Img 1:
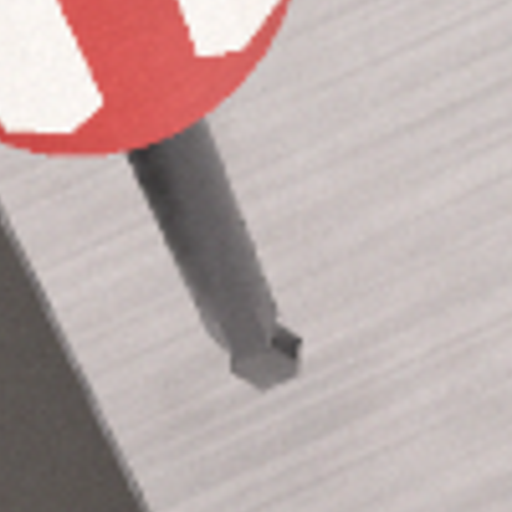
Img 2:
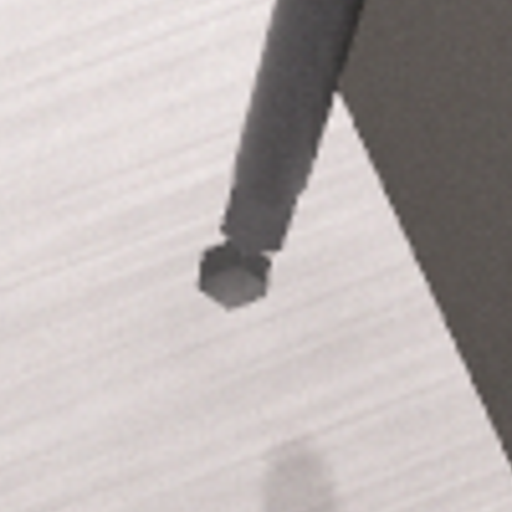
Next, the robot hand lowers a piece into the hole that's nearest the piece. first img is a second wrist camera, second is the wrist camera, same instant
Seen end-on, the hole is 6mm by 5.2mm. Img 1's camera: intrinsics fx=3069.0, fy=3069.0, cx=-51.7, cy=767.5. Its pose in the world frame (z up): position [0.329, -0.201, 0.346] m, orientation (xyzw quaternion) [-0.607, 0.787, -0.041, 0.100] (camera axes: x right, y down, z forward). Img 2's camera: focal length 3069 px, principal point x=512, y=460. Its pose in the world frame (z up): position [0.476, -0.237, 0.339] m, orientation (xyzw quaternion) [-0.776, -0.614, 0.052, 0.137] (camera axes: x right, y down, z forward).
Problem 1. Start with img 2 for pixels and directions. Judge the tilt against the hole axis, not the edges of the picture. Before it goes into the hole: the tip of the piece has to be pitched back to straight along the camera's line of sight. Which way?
Away from the lens
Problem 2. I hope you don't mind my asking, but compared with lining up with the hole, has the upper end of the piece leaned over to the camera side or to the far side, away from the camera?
Far side
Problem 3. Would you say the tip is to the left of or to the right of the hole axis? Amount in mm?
1.5 mm right
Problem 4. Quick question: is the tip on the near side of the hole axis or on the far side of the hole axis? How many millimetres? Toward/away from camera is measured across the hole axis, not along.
0.6 mm to the far side
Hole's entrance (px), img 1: x=265, y=354
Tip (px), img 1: x=244, y=325
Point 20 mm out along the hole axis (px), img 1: x=263, y=263
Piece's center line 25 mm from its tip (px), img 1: x=200, y=220
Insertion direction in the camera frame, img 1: [0.11, 0.19, 0.98]
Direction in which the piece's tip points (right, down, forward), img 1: [0.21, 0.14, 0.97]
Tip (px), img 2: x=255, y=226
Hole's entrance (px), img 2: x=234, y=273
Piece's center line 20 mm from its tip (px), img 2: x=288, y=109
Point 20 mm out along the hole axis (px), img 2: x=234, y=176
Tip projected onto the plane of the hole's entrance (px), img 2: x=254, y=266
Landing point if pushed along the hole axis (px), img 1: x=245, y=362
